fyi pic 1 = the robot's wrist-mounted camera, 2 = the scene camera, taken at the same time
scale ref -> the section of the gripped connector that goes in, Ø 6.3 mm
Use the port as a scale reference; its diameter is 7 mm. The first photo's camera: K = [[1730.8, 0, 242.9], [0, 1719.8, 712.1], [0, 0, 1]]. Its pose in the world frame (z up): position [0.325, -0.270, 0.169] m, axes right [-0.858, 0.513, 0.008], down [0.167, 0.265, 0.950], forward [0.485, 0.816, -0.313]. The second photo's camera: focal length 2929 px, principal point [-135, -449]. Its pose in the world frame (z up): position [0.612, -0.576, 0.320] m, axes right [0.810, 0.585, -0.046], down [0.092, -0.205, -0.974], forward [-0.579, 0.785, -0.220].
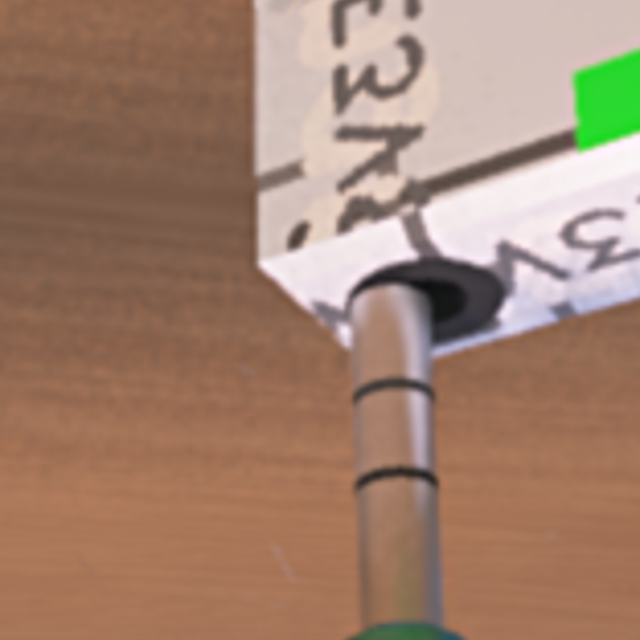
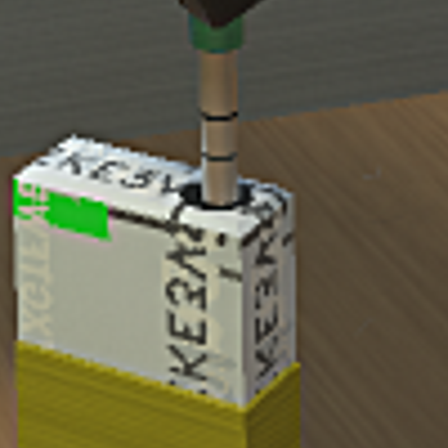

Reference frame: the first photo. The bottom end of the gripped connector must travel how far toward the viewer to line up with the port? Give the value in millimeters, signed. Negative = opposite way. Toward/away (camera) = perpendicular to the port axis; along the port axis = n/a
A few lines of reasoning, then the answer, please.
The first photo: tip at [389, 297], port at [425, 301]
The second photo: tip at [220, 202], port at [216, 195]
Let g be the gap along the axis, d the offset away from the first photo's camera, and s the offset to the right in the first photo
s ≈ -2.9 mm
In the first photo it looks -0.5 mm out along the axis: 0.85 g + 0.52 d + 0.01 s = -0.5
In the second photo it looks 0.7 mm across the axis (right is positive): 0.81 d - 0.59 s = 0.7
Solving: g = 0.2 mm, d = -1.2 mm
Answer: -1.2

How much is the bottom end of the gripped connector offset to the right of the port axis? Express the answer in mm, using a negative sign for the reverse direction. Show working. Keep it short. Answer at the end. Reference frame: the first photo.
Tip at [389, 297], port at [425, 301]
Gap along the axis ≈ 0.1 mm
Pushed straight in, it lands at [389, 295]
Its miss has a component of 36.1 px to the left
Scale that way ≈ 12.58 px/mm
Offset = 36.1 / 12.58 = 2.9 mm
Answer: -2.9
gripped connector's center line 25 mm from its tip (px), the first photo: [400, 586]
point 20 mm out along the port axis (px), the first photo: [436, 528]
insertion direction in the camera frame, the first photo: [-0.01, -0.95, 0.31]
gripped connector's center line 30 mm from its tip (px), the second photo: [217, 41]
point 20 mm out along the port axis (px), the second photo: [214, 89]
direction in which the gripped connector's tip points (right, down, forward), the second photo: [0.05, 0.97, 0.22]
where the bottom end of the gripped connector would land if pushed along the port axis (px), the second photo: [220, 203]
